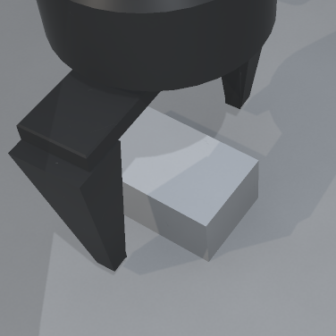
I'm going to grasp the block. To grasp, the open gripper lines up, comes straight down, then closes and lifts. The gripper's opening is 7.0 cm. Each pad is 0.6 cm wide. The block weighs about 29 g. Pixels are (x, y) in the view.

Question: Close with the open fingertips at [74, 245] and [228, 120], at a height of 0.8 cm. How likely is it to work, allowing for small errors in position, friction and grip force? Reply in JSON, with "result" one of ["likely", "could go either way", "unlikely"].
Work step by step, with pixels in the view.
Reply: Way in: clear.
The fingers overlap it by 1.2 cm from their tips.
Width at the pads: 3.0 cm
Once gripped, the pads press on it about 10° from head-on.
Weight: about 29 g
Center of mass: [163, 174], 0.2 cm horizontally from the middle of where it's gripped
The pads can hold that.
Answer: {"result": "likely"}
